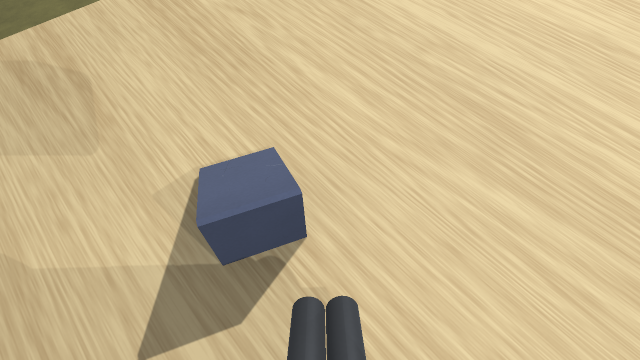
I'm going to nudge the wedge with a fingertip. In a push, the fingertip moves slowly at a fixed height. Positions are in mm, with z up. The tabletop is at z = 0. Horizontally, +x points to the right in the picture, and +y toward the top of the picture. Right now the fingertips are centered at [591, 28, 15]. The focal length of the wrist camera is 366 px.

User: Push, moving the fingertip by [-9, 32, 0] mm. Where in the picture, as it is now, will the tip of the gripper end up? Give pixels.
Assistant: [293, 207]

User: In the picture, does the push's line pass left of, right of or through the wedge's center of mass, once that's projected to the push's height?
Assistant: Right of it

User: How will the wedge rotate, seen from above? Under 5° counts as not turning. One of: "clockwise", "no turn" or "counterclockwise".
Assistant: counterclockwise
